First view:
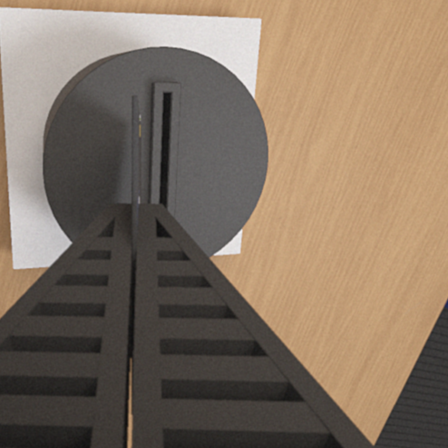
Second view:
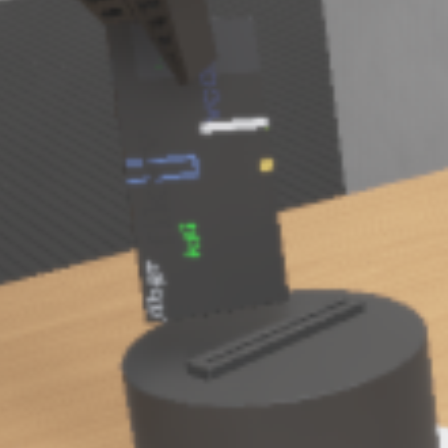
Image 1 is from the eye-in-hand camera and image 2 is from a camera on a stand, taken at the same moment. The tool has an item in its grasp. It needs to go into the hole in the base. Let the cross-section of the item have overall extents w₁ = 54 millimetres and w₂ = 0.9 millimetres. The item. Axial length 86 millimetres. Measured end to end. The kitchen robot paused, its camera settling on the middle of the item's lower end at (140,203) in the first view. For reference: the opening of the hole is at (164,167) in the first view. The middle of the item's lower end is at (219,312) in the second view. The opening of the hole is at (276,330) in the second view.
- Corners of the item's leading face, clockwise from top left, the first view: (139,133), (141,133), (141,271), (138,271)
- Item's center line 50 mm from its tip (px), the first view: (137,224)
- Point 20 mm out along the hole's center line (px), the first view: (180,180)
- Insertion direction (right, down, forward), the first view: [-0.19, -0.26, 0.95]
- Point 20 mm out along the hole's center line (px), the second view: (268,267)
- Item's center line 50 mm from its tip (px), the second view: (197,143)
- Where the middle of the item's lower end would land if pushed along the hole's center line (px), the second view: (223,335)
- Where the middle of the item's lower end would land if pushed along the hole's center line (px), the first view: (135,197)
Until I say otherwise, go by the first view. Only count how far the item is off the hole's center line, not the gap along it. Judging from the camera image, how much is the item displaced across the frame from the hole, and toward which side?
11.3 mm toward the left
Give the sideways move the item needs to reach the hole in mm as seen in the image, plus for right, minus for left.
+11.3 mm
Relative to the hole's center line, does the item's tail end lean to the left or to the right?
Left
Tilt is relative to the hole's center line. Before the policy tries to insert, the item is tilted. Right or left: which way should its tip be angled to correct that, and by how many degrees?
Left, 13 degrees
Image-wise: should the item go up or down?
Up
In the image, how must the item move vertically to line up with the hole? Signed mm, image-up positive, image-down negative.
+11.4 mm
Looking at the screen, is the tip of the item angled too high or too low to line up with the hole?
Too low
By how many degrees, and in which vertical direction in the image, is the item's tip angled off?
11° down
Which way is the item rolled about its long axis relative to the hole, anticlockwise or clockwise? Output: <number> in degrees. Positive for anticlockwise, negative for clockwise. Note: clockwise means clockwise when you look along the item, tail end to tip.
0
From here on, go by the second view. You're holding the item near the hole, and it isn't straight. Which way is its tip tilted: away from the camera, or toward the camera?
toward
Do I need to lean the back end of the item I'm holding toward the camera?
Yes.
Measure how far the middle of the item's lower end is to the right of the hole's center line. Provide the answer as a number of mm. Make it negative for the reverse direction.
-16.0
